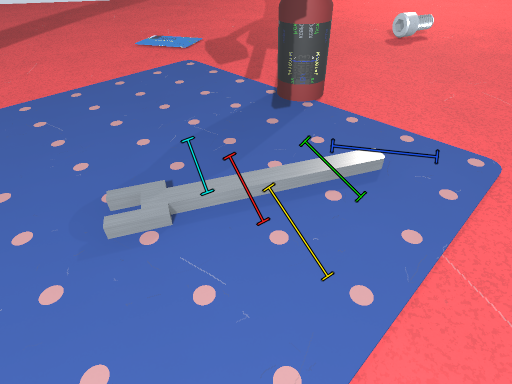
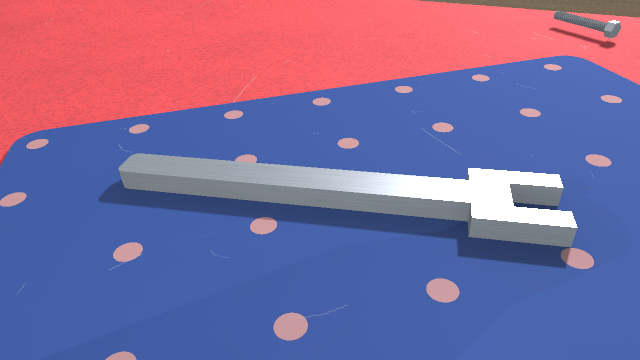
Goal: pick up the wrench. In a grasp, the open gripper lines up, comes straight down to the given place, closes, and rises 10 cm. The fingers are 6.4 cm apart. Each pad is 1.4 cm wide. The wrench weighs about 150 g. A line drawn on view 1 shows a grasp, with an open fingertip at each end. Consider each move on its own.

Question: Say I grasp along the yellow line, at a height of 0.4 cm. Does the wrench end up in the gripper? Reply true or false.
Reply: false

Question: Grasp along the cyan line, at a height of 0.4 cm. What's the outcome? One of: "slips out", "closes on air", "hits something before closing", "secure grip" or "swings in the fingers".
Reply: hits something before closing

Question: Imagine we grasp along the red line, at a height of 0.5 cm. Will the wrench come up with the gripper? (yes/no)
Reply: yes

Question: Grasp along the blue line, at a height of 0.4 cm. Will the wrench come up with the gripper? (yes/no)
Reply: no
